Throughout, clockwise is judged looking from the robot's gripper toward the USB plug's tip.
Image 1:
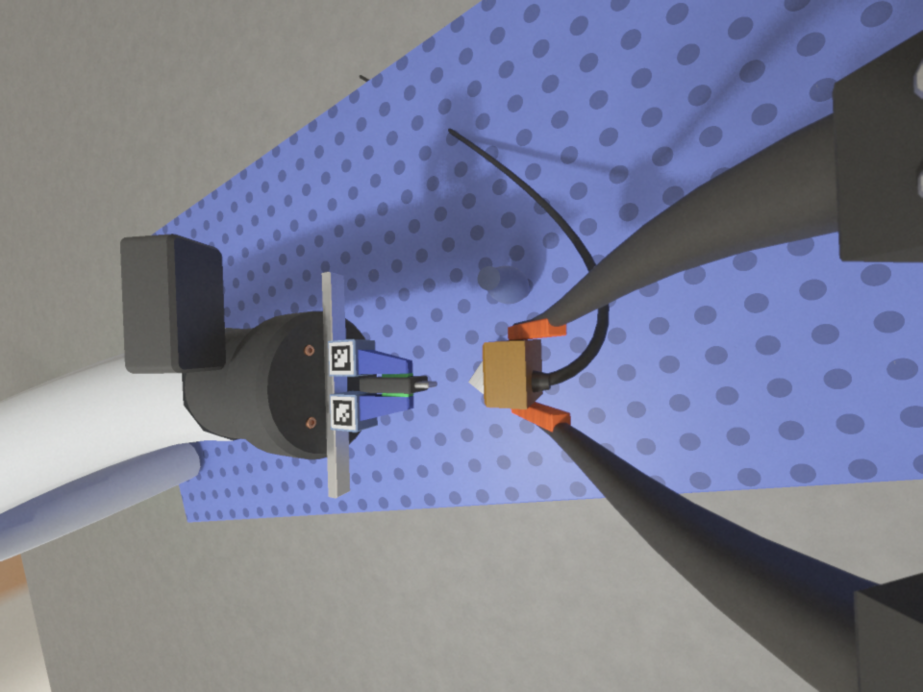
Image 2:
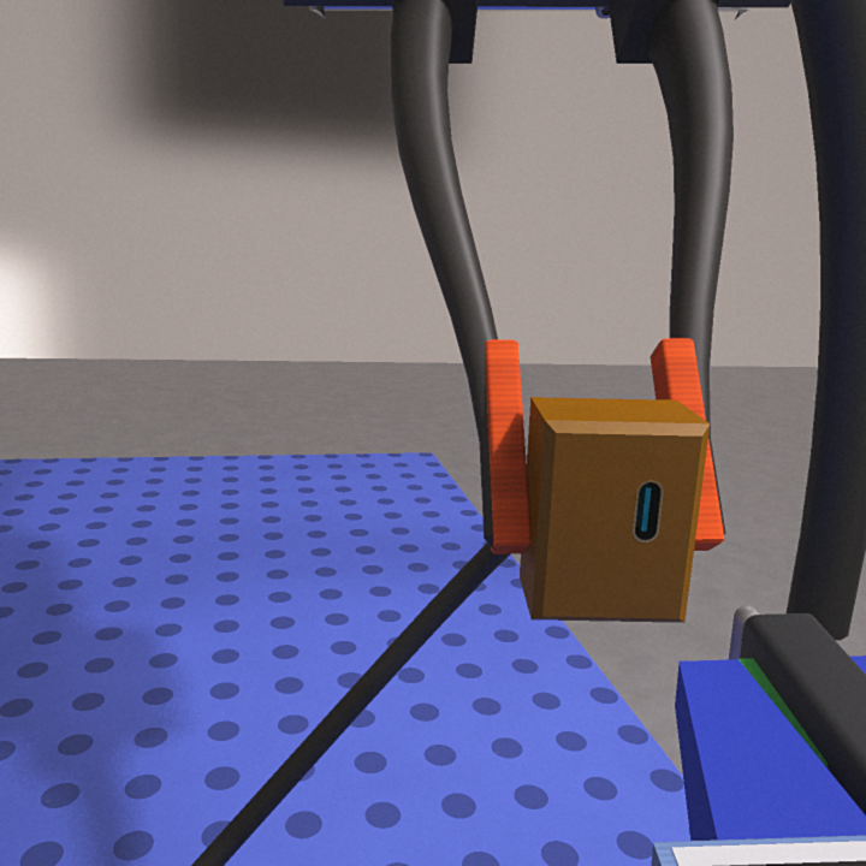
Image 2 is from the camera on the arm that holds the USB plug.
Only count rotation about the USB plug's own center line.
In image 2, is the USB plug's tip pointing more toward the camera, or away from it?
Away
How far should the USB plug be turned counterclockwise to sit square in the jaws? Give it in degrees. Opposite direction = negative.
0
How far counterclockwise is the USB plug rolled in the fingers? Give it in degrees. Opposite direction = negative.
0
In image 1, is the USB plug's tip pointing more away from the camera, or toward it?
Toward
